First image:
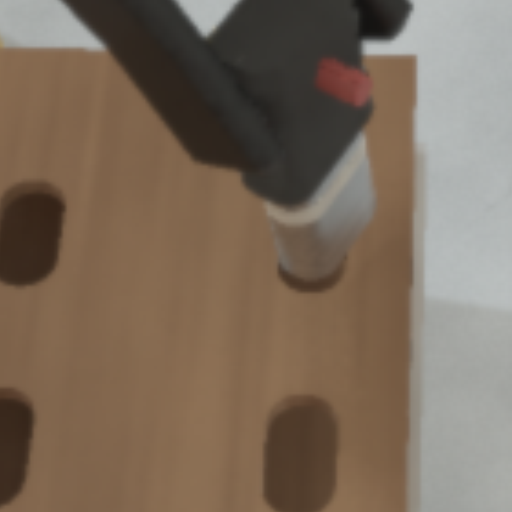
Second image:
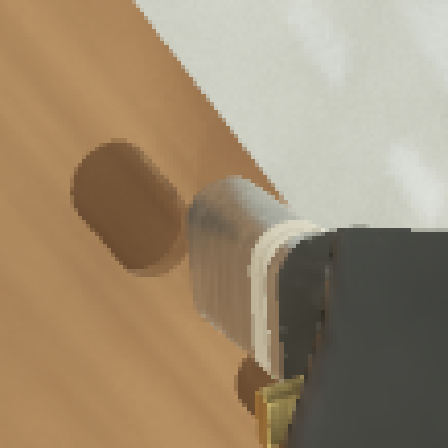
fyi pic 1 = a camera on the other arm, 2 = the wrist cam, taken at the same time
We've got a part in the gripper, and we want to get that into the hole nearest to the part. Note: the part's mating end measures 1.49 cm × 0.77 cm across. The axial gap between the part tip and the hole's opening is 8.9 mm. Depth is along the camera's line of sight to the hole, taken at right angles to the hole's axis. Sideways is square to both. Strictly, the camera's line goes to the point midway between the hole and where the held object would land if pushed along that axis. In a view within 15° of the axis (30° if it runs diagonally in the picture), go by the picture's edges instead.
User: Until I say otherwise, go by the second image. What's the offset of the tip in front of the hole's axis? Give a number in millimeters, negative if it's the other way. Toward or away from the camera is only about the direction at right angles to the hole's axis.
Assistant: -5.1

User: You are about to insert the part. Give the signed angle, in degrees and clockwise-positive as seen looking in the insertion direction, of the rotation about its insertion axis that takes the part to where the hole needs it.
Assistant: -30.9°

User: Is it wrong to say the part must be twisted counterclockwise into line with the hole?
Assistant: No

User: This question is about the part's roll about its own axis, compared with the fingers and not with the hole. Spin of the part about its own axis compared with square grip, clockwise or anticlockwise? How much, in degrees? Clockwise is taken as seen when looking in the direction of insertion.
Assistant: 5.2 degrees anticlockwise

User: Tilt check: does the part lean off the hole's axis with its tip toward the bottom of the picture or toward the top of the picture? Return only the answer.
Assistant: Up

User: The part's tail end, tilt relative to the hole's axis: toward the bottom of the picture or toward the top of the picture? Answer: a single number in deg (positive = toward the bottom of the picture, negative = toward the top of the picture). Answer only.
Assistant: 5.5
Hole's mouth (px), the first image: [312, 238]
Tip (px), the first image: [328, 231]
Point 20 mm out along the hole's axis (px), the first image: [307, 146]
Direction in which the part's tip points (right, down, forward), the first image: [0.10, 0.59, 0.80]
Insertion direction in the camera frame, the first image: [0.00, 0.61, 0.80]
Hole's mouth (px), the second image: [134, 210]
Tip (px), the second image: [224, 248]
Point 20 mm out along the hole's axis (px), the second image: [243, 267]
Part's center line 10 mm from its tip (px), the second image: [275, 286]
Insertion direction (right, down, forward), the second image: [-0.65, -0.18, 0.74]
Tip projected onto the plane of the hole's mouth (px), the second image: [177, 223]
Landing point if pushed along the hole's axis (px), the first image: [330, 270]
